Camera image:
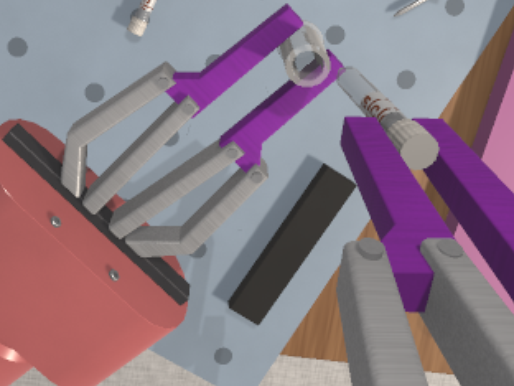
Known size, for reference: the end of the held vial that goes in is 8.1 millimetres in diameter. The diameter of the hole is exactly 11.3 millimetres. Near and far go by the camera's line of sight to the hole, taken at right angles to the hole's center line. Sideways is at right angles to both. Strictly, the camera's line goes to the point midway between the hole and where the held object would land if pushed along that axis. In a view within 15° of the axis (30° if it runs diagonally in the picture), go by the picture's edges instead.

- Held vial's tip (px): x=341, y=70
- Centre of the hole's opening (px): x=307, y=65
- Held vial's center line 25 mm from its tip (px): x=367, y=98
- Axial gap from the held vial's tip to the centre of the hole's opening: 0.76 cm
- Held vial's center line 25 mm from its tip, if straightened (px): x=355, y=97
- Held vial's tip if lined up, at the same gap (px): x=310, y=72
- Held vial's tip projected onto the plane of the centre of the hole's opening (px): x=337, y=63
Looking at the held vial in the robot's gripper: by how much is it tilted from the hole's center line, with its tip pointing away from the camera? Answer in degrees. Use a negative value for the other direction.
-4.5
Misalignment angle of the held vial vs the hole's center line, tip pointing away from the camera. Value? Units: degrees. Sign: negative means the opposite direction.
-4.5
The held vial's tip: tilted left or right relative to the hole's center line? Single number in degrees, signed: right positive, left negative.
-7.8
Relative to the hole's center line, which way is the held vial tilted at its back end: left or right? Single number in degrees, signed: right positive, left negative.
7.8
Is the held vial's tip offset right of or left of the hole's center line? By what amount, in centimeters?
1.00 cm right
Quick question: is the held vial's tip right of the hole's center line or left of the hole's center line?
Right
